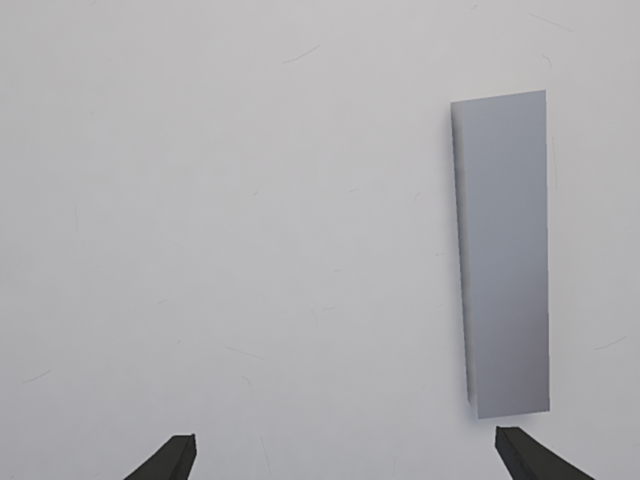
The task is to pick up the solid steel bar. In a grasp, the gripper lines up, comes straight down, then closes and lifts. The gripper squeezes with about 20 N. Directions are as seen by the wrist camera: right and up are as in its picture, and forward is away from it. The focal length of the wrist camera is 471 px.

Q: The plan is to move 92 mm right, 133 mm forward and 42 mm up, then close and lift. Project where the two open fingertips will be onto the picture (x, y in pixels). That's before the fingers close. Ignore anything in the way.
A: (422, 266) and (570, 262)

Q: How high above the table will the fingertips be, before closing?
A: 9 mm

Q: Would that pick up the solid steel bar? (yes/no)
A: yes

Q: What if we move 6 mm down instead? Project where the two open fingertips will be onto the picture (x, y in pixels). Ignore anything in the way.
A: (194, 466) and (493, 458)

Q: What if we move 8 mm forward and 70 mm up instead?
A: (203, 194) and (484, 187)
